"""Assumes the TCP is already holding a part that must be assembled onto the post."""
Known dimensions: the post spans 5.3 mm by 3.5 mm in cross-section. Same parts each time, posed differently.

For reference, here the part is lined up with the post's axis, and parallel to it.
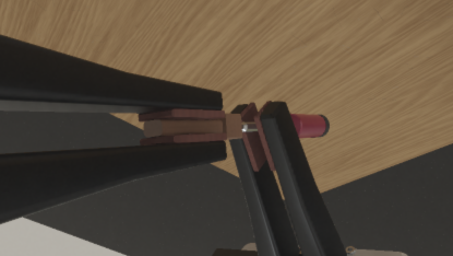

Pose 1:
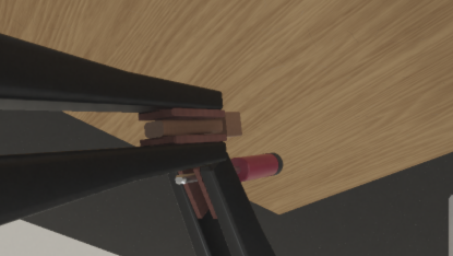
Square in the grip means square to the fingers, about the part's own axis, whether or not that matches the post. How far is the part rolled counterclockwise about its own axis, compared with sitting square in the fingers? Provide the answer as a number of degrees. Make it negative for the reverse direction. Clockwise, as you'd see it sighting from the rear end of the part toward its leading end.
1

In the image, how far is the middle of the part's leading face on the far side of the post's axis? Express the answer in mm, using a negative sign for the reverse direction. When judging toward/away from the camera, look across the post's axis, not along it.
-25.1

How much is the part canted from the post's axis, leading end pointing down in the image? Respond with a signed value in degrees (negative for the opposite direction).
-2

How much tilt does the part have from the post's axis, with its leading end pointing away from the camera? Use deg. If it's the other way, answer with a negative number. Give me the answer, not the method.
1

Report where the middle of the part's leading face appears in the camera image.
(229, 125)

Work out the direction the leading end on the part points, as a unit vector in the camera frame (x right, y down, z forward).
[0.42, 0.01, 0.91]

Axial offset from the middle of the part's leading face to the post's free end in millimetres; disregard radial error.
0.3 mm

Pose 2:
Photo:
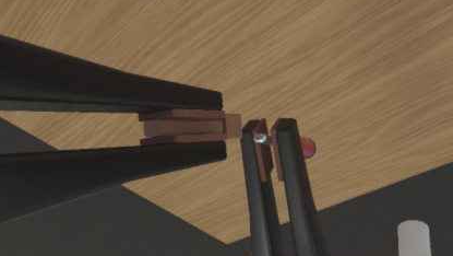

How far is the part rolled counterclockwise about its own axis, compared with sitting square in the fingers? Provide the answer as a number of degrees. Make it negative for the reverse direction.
0

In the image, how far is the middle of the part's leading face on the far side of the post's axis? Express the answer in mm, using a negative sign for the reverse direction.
2.2

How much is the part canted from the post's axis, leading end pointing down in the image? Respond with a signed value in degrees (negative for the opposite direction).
-9

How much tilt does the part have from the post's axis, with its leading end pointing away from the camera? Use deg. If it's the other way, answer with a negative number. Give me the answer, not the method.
-9

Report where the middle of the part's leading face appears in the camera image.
(229, 127)

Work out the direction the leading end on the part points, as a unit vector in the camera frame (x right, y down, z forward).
[0.44, 0.03, 0.90]

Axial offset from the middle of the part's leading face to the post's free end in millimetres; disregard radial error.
24.9 mm

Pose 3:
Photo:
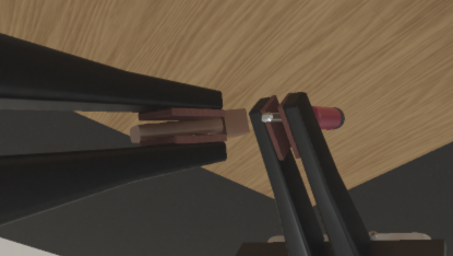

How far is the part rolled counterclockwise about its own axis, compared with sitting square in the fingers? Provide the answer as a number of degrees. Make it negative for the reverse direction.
6

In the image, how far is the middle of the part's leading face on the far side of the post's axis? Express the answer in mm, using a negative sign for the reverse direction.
-1.2

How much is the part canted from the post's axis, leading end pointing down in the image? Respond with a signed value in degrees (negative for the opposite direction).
-5

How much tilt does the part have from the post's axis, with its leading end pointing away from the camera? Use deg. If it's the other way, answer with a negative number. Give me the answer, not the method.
-20

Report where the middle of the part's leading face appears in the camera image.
(239, 123)

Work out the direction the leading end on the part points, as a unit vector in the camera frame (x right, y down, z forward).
[0.73, -0.06, 0.69]

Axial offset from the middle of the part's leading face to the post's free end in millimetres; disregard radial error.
20.3 mm

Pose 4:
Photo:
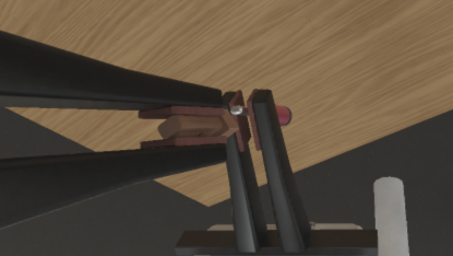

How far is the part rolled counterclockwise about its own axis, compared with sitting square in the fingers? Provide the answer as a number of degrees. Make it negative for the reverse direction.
29

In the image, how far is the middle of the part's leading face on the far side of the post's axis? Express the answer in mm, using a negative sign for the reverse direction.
-5.6

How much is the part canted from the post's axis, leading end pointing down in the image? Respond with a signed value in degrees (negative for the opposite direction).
-1

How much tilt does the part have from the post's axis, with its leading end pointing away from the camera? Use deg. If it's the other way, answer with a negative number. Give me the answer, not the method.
0

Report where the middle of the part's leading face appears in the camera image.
(222, 126)

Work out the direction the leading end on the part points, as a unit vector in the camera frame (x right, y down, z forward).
[0.23, 0.05, 0.97]

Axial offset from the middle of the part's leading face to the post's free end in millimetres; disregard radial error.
26.3 mm

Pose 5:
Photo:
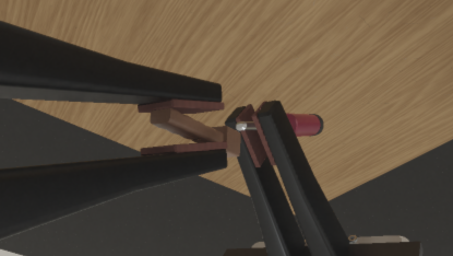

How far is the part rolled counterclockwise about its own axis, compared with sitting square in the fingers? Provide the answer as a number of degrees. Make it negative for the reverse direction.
-1

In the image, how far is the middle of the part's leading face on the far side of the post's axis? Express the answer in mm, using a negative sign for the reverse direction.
-7.6

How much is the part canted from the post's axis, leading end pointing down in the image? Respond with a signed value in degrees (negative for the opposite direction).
15

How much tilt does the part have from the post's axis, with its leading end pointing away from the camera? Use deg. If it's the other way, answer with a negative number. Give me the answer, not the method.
5

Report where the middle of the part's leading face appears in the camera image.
(227, 145)

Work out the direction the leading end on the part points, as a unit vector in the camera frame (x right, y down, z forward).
[0.37, 0.30, 0.88]

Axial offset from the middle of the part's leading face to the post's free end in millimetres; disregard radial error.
20.1 mm

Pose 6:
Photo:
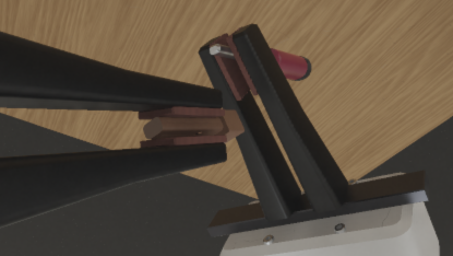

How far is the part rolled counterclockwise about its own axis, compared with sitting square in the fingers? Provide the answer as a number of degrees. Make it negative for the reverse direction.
22

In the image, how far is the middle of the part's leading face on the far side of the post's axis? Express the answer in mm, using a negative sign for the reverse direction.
-11.1

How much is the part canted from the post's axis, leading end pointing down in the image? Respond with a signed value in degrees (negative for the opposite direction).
0

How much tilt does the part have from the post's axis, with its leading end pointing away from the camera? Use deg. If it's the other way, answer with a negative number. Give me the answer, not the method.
0

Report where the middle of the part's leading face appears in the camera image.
(229, 127)

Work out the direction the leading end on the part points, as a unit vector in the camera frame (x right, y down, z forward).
[0.44, 0.03, 0.90]

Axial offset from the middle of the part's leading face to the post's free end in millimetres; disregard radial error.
0.2 mm

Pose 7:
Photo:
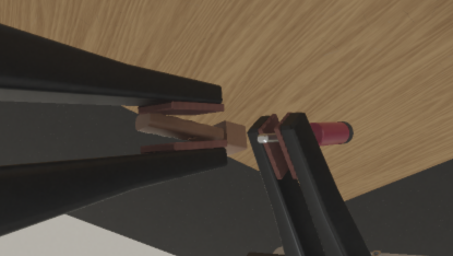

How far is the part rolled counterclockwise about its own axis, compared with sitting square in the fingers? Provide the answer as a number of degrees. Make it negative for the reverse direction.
11

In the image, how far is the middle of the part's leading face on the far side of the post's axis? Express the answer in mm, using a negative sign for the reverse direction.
-2.7

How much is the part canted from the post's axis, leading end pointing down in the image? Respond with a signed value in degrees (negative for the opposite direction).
12

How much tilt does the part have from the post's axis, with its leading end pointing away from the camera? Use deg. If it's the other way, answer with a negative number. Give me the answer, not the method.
-6

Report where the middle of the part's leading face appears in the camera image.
(236, 141)

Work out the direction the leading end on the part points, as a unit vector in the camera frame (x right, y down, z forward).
[0.61, 0.22, 0.76]

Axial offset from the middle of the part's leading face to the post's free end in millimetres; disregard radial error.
18.7 mm
